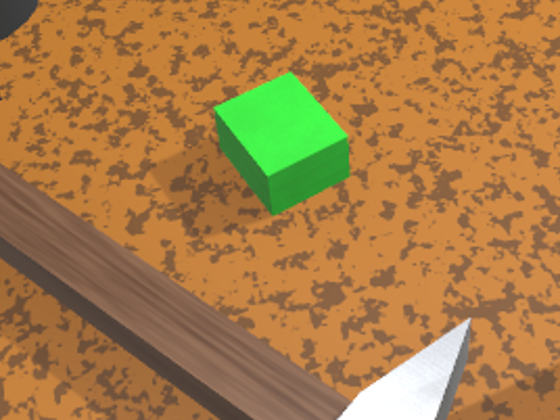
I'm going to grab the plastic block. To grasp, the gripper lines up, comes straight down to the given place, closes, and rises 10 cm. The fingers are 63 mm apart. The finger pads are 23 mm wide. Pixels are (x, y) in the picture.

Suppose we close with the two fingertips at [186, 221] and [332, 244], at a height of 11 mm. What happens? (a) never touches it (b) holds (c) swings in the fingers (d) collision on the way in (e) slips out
a
